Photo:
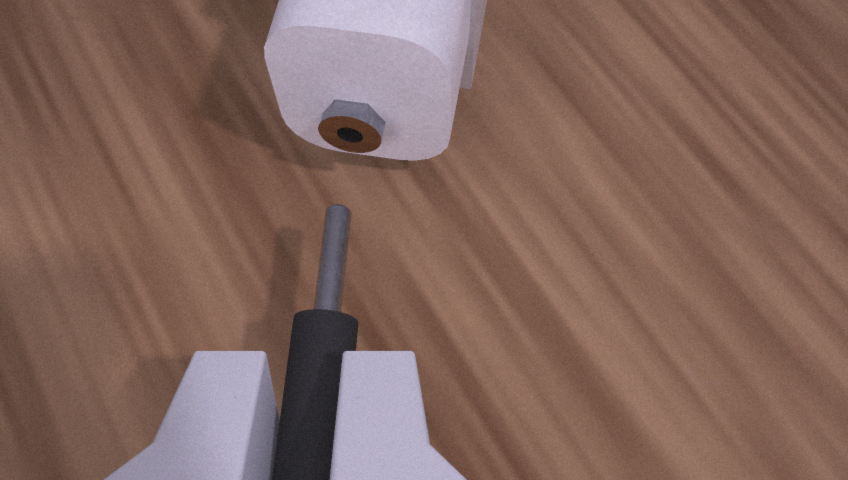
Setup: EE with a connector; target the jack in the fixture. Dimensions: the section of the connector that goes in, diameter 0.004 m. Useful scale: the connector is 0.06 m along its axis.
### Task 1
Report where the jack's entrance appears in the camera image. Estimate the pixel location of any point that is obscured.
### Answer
(349, 134)

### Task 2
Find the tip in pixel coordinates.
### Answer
(339, 208)

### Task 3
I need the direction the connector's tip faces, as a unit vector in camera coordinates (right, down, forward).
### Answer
[0.06, -0.91, 0.42]

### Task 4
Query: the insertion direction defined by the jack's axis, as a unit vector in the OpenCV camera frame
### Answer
[0.16, -0.89, 0.43]

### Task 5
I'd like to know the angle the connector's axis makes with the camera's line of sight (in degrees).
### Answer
63.4°

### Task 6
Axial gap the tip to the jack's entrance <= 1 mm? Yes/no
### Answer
No

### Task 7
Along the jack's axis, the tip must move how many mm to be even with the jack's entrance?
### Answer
13.5 mm

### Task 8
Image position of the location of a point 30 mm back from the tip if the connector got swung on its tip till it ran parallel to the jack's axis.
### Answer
(292, 399)

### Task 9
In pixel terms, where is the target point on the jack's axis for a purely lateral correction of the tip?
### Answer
(331, 208)

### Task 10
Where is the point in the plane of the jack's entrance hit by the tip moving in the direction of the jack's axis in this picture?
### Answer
(357, 134)

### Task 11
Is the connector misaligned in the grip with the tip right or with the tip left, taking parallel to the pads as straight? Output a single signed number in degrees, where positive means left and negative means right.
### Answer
-3.2
